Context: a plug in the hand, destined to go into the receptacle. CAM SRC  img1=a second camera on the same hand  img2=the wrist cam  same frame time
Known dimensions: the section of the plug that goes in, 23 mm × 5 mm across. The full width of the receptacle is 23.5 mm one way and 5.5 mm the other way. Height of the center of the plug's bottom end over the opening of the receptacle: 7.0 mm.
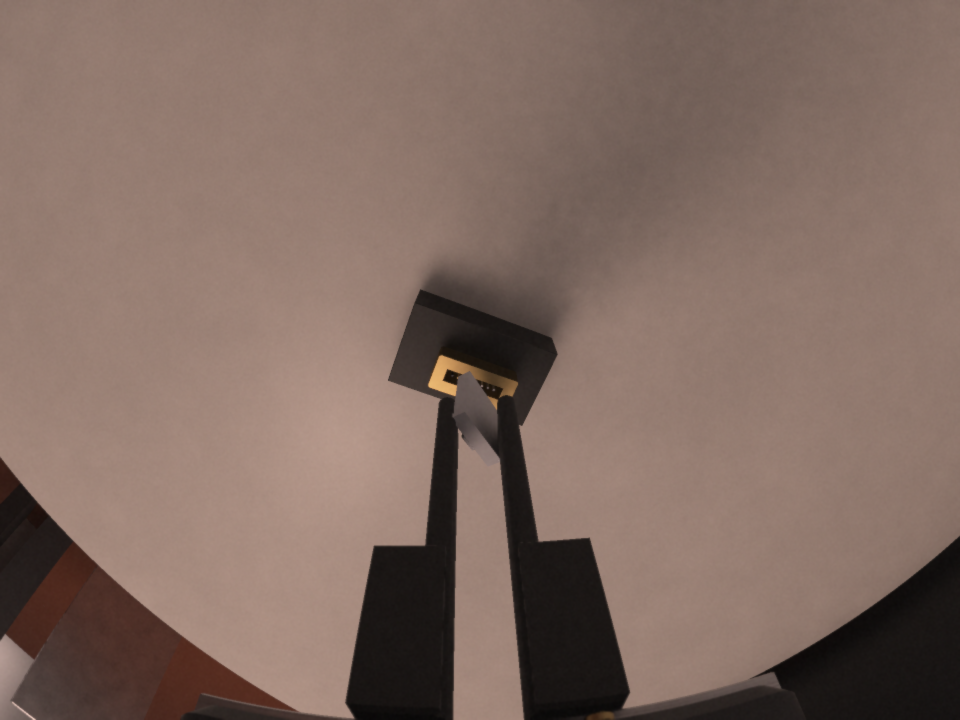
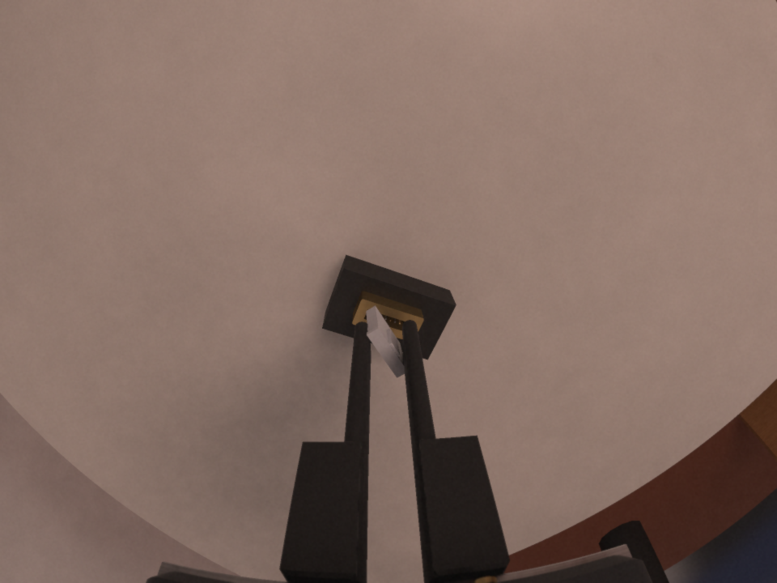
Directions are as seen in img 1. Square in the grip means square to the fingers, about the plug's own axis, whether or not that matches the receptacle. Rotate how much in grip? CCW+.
-29°
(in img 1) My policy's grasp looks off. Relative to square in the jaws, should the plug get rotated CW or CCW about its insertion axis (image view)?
CW
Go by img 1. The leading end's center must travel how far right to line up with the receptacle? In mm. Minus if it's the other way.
-2.7
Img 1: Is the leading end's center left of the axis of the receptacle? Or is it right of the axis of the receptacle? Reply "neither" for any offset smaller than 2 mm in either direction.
right
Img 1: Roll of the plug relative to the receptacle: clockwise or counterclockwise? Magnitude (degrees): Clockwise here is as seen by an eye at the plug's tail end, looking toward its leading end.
39° clockwise
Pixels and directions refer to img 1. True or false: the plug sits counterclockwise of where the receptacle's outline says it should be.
False.
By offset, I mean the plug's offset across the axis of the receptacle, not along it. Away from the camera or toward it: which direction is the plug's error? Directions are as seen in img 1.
Away from the camera.
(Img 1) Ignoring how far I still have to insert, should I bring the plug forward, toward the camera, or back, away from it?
I should bring it forward.
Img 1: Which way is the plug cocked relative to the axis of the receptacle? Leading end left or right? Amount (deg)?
2° right
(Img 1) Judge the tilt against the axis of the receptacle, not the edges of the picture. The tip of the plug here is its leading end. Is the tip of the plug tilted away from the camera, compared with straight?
No
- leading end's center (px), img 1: [479, 395]
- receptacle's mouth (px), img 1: [473, 384]
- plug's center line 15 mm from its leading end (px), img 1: [478, 419]
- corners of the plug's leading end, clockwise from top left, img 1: [458, 376], [469, 370], [500, 414], [489, 419]
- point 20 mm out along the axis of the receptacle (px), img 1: [472, 410]
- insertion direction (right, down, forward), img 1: [0.00, -0.40, 0.91]
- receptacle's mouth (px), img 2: [388, 321]
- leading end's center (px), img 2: [383, 327]
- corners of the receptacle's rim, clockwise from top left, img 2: [367, 309], [412, 323], [408, 332], [363, 319]
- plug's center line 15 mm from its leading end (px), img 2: [385, 341]
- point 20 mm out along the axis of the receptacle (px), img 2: [390, 343]
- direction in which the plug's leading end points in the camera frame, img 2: [-0.08, -0.33, 0.94]
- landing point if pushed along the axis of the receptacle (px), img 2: [382, 319]
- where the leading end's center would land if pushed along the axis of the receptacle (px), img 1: [479, 387]
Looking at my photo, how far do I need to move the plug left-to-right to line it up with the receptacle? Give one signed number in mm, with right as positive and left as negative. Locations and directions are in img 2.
+2.6 mm
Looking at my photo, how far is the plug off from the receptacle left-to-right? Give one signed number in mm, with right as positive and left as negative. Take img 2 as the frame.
-2.6 mm
